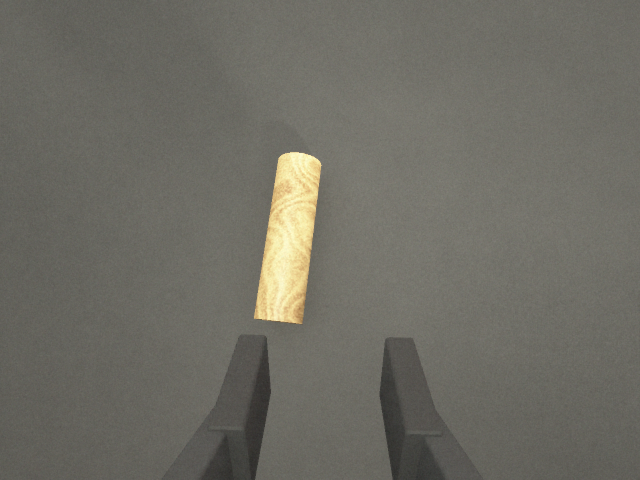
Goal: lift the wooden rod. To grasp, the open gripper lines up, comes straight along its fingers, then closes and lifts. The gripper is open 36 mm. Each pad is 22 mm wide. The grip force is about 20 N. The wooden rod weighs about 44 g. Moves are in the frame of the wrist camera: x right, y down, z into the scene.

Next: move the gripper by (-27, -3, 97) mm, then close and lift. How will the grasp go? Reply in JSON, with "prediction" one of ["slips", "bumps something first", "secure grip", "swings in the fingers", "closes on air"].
{"prediction": "secure grip"}

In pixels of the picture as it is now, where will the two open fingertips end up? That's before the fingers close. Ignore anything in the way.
(246, 302) and (307, 303)

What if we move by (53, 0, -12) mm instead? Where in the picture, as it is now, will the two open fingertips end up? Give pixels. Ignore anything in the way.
(447, 380) and (574, 382)

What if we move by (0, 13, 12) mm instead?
(274, 388) and (375, 390)
